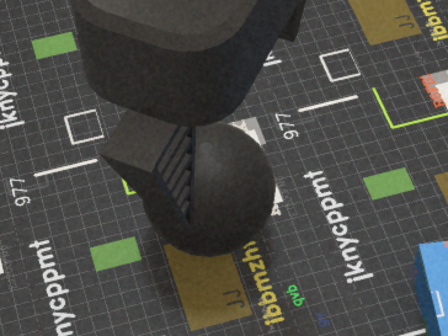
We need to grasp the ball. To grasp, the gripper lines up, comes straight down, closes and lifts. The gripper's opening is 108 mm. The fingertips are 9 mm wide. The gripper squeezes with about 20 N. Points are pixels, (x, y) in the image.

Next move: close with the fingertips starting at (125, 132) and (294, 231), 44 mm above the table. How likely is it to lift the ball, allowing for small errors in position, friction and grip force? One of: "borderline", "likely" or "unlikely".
likely
